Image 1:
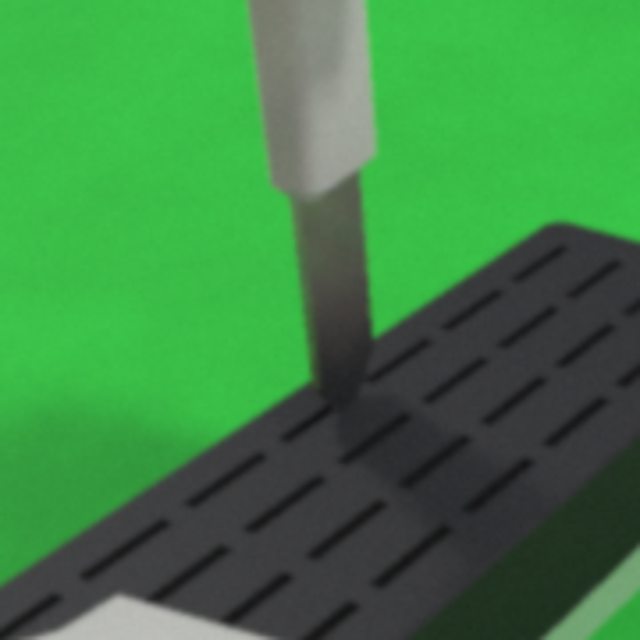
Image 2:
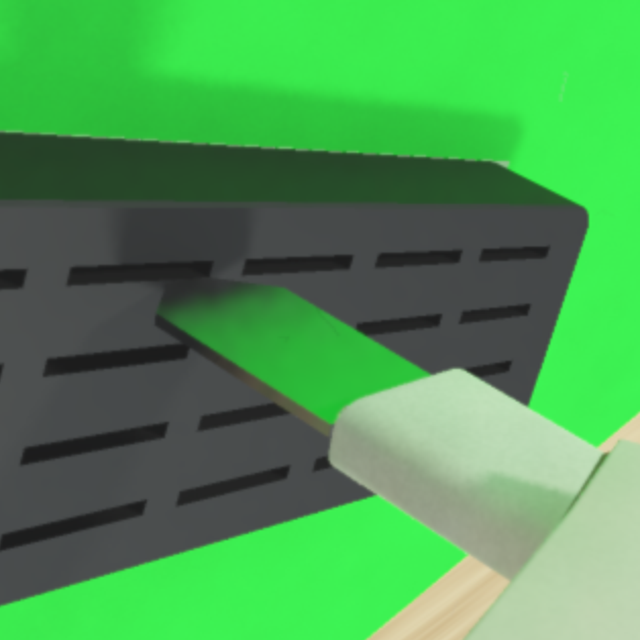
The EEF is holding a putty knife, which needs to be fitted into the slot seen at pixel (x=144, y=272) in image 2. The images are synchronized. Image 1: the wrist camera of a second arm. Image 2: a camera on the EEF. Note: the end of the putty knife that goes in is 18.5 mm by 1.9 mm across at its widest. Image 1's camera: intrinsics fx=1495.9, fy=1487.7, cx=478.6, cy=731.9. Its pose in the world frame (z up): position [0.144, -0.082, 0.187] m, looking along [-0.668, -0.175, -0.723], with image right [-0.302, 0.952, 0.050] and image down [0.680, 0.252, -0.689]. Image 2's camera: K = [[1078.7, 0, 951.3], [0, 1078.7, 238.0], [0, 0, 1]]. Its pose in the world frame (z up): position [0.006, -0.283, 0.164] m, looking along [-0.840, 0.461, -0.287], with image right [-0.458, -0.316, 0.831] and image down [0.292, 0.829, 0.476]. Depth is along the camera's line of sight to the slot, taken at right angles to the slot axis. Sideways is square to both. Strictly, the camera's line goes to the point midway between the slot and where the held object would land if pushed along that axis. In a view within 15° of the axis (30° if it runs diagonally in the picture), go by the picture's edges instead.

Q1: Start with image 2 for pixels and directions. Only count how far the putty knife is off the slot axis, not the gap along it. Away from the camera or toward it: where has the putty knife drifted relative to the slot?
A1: Away from it
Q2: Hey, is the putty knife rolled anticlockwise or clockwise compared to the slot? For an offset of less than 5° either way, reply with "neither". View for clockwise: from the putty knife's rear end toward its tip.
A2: anticlockwise
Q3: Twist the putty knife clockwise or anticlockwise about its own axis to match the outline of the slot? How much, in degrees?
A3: clockwise, 8°
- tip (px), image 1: (347, 404)
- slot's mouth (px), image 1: (317, 417)
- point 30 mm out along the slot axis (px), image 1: (299, 263)
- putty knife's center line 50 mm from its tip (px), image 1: (320, 134)
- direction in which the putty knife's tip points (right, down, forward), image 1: [0.03, 0.73, 0.68]
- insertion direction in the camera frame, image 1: [0.03, 0.73, 0.68]
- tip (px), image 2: (186, 283)
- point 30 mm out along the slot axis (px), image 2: (288, 362)
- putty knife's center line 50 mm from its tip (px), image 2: (431, 434)
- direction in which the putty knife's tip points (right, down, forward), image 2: [-0.87, -0.39, 0.30]
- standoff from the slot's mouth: 0.2 mm
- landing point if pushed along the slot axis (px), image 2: (185, 282)
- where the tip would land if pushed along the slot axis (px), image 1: (347, 405)
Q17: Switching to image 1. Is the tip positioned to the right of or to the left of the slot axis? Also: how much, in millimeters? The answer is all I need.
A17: right, 5.8 mm
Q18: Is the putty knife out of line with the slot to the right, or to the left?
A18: right
